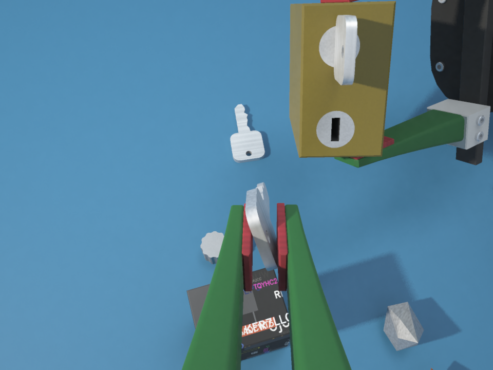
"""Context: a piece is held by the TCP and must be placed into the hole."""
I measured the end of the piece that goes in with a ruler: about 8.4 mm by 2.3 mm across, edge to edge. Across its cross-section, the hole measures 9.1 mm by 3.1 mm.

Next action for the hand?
Roll the piece 18° clockwise, as seen from its rear end. Shift the piece 32 mm to the right and 12 mm toward the viewer. Then push it straight in.

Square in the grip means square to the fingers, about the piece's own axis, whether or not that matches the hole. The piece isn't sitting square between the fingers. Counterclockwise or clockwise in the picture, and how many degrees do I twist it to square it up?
Clockwise, 18°

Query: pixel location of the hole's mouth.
(335, 129)

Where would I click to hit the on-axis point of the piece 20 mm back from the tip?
(262, 209)

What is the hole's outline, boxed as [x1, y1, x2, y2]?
[330, 117, 340, 141]

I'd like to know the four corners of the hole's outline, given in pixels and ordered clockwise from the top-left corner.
(331, 117), (340, 117), (338, 141), (330, 141)

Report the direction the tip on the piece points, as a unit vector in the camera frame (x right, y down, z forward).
[0.03, -0.37, 0.93]

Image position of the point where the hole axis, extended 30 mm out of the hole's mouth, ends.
(349, 154)

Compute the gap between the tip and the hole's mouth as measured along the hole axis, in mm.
9 mm

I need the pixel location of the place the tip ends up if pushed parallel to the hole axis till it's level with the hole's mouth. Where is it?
(262, 177)
